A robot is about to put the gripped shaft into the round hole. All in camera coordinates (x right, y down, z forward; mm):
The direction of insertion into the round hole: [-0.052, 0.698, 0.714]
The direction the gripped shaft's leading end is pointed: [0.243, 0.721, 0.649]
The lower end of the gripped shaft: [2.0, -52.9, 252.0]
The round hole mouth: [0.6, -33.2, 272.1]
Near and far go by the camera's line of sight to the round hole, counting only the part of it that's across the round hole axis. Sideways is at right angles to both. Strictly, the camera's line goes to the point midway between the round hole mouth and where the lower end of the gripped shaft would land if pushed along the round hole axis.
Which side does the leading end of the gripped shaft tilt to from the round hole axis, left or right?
Right

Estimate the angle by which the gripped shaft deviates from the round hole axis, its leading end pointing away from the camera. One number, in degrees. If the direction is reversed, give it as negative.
-3

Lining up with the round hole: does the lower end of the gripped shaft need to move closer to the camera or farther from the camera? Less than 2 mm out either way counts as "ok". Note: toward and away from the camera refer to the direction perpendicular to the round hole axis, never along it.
ok
